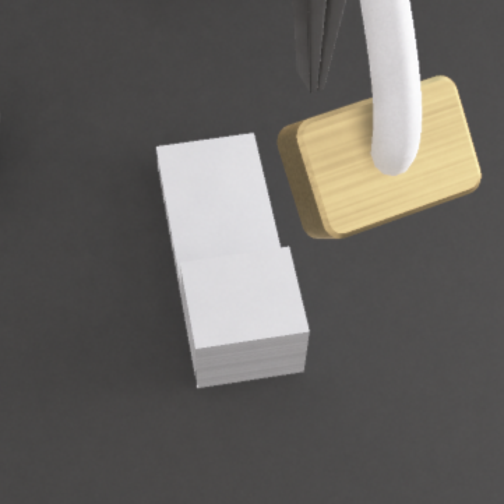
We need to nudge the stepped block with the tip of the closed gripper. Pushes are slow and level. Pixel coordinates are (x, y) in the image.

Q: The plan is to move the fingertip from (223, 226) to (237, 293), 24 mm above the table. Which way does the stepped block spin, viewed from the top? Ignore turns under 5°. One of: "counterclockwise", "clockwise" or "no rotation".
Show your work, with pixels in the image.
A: In the image, it goes mostly down.
The center of mass is at (232, 272). Projected to the push's height, it's at (232, 263).
The push's line passes through the center of mass.
Pushing down, through the center of mass, slides it with almost no turn.
Answer: no rotation
